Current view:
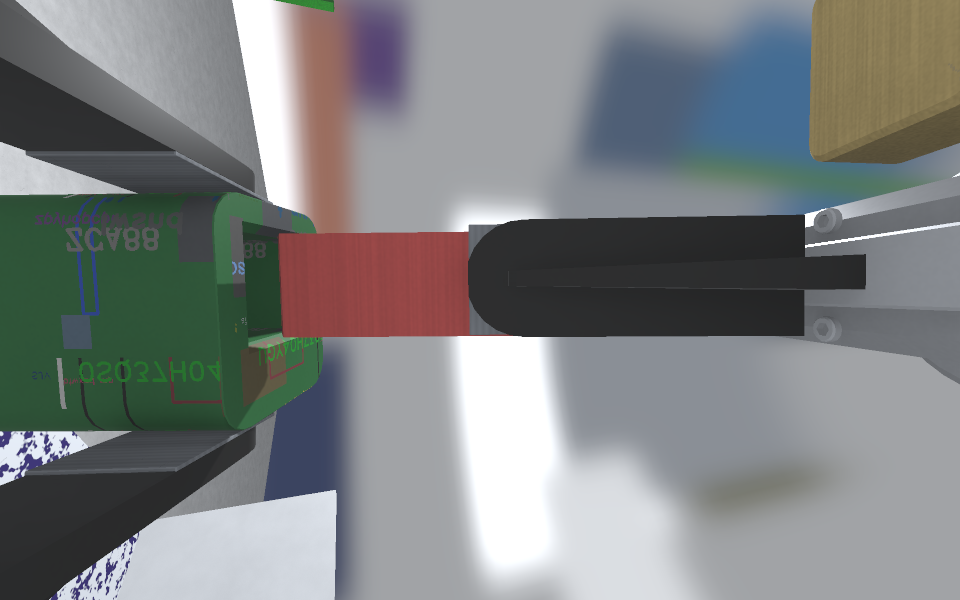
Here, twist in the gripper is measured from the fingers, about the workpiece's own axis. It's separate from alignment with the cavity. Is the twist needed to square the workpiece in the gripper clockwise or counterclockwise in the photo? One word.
clockwise
